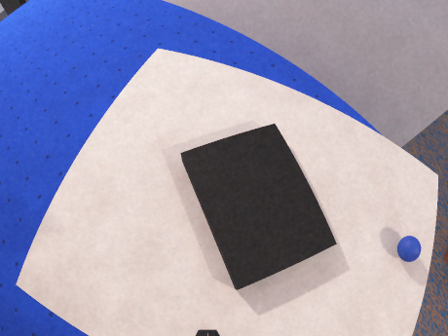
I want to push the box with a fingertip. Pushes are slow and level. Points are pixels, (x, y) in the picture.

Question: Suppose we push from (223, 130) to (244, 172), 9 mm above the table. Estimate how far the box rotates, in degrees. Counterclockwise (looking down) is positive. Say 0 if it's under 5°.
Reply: 0
